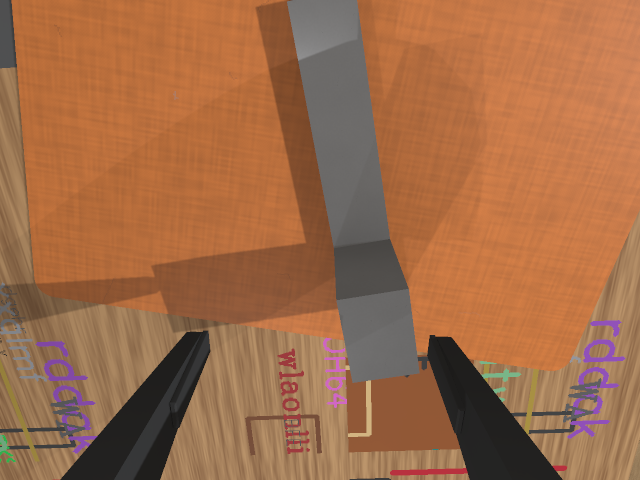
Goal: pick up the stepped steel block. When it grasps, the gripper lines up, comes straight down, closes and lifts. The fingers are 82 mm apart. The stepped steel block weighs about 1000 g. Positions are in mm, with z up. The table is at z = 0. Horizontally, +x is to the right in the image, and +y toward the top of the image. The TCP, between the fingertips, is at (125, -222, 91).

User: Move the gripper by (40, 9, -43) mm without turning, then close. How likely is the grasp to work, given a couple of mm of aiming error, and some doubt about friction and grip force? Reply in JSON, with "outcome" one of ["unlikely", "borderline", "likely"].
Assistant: {"outcome": "borderline"}

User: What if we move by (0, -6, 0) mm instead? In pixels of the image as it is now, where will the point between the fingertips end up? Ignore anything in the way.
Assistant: (318, 356)

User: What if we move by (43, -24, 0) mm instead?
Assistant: (428, 394)
